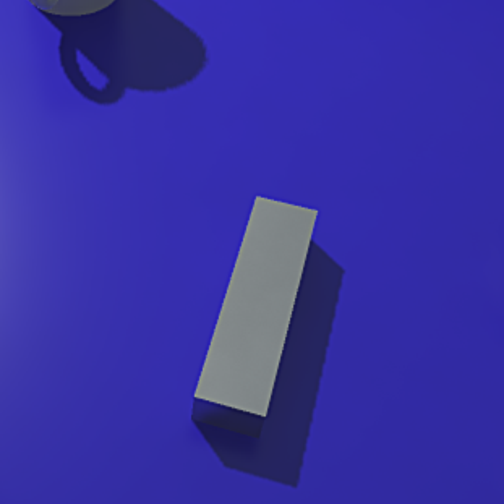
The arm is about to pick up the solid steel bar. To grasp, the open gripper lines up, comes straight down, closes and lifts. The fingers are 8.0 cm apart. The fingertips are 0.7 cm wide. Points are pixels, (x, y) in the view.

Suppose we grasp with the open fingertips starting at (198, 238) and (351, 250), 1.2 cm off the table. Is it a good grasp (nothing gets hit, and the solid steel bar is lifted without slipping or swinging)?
No
